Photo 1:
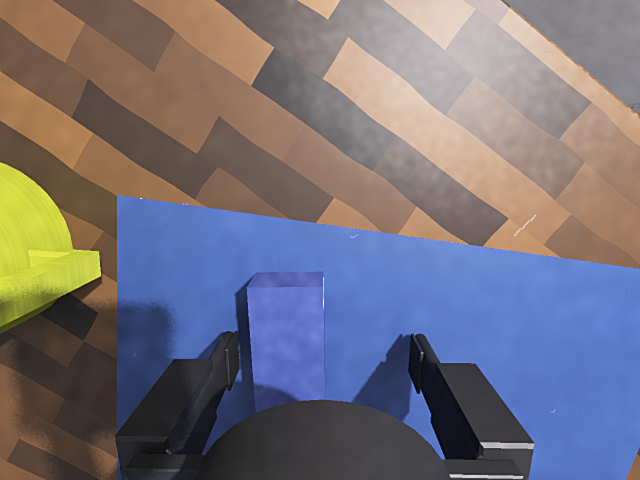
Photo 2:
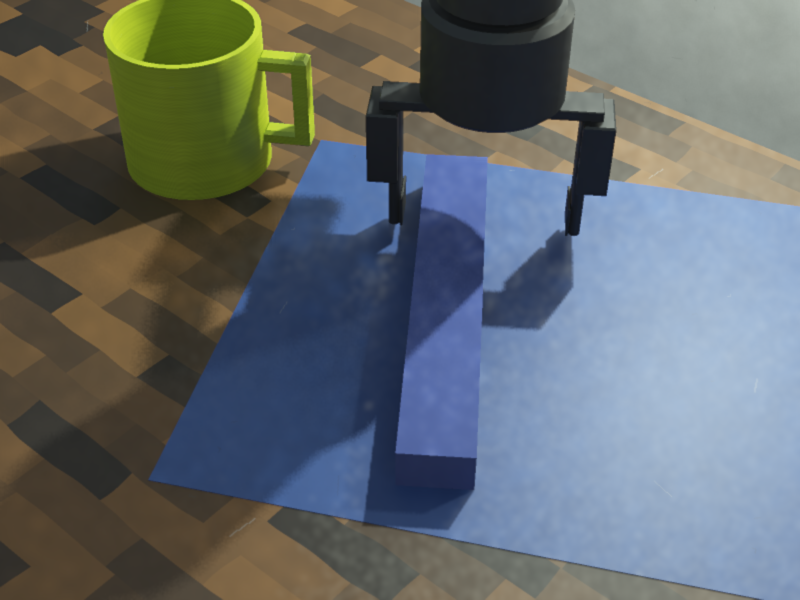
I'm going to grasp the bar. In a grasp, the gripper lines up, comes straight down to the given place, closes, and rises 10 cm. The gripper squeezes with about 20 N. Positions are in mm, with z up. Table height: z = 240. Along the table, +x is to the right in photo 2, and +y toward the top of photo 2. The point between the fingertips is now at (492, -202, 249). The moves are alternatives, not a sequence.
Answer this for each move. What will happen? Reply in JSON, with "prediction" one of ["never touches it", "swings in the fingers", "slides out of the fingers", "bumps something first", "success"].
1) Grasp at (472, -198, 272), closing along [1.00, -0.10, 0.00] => {"prediction": "never touches it"}
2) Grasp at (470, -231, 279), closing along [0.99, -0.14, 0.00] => {"prediction": "never touches it"}
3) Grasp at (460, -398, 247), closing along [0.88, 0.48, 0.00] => {"prediction": "slides out of the fingers"}
